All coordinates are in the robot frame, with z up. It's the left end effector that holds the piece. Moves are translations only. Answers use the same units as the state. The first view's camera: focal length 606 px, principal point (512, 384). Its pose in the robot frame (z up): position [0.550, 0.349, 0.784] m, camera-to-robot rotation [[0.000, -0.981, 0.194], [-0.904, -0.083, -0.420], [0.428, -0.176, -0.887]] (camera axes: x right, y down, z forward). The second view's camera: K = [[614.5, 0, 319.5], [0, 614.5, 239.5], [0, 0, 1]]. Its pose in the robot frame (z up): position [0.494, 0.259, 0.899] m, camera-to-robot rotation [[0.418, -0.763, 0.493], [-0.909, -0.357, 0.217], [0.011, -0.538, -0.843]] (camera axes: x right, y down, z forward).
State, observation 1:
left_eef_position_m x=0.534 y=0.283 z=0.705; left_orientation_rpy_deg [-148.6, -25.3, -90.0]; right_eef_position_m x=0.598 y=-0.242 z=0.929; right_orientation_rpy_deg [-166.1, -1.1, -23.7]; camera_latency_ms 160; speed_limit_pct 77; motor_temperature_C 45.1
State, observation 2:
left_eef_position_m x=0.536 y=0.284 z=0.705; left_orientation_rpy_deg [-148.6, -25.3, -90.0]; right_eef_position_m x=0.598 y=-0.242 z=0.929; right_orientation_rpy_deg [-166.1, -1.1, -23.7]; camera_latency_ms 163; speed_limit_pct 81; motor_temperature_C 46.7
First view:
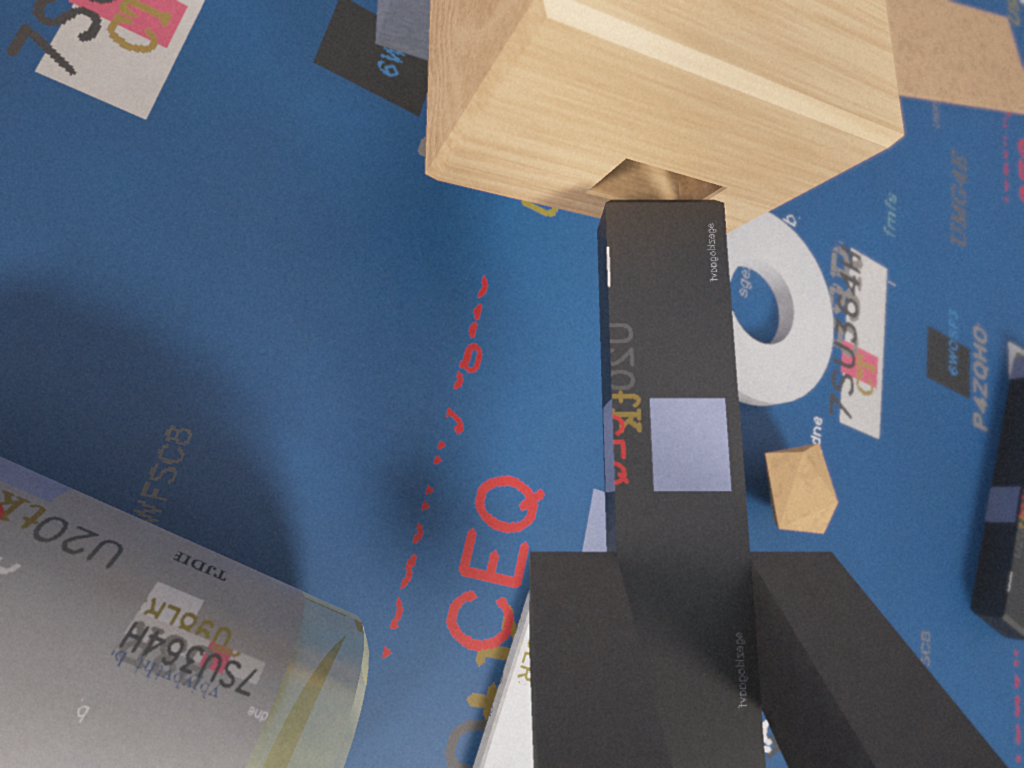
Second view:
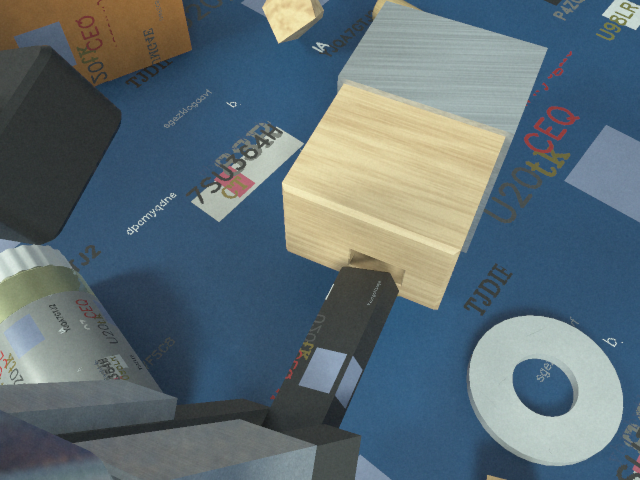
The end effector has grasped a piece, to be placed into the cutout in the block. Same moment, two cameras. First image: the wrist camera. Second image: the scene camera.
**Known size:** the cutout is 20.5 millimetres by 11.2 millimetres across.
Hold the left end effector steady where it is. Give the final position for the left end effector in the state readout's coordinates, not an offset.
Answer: x=0.536 y=0.284 z=0.705
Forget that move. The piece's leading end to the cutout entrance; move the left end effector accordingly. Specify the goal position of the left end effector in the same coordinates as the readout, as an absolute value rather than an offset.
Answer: x=0.540 y=0.284 z=0.705
